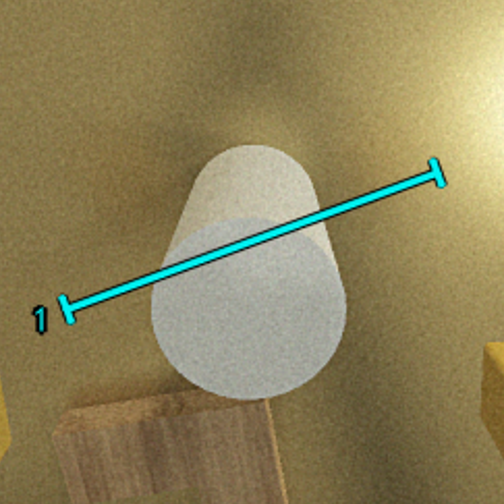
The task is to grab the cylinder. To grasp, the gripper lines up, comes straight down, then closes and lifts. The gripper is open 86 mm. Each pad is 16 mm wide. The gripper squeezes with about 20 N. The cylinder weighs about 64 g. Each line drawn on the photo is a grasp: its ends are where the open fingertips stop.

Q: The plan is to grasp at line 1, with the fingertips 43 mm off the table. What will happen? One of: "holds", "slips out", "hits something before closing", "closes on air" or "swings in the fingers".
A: holds
